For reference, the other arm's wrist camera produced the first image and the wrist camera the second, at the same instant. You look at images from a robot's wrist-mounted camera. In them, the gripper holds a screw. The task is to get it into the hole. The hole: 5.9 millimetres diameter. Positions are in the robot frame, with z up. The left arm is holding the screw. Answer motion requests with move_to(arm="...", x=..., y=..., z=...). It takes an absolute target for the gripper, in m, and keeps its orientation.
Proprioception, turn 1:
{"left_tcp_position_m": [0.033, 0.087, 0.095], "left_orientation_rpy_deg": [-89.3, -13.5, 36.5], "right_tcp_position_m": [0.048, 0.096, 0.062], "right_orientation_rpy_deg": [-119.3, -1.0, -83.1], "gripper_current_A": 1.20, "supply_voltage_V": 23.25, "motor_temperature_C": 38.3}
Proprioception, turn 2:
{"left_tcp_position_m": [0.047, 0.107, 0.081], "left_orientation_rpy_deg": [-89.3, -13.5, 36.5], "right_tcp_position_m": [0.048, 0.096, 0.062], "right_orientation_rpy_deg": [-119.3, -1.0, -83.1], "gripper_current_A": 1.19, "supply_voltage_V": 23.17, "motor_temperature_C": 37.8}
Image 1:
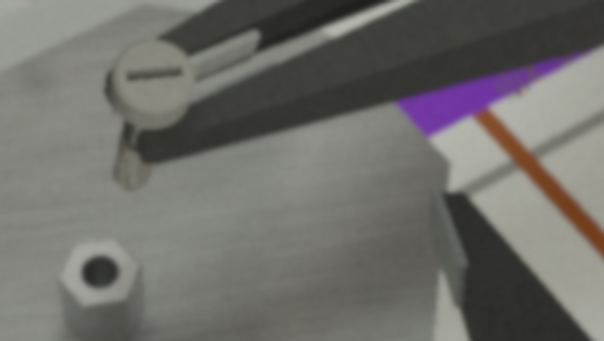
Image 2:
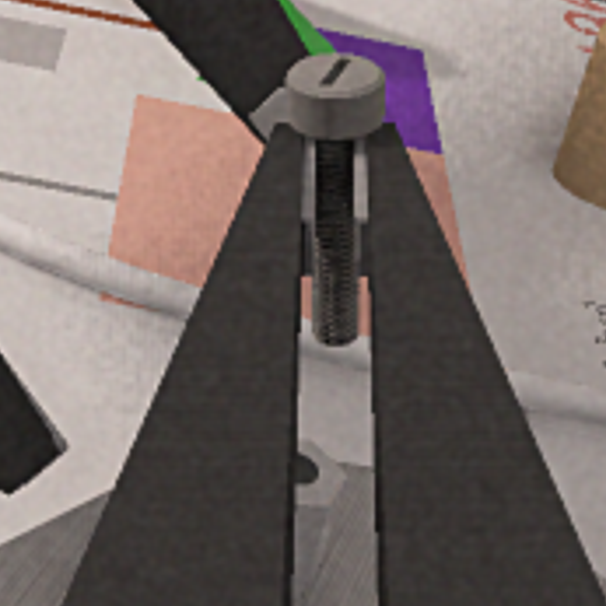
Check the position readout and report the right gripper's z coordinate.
0.062
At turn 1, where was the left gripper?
[0.033, 0.087, 0.095]
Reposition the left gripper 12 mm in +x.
move_to(arm="left", x=0.059, y=0.107, z=0.081)
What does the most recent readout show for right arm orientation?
[-119.3, -1.0, -83.1]
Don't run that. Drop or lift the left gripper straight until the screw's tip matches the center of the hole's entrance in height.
move_to(arm="left", x=0.047, y=0.107, z=0.059)
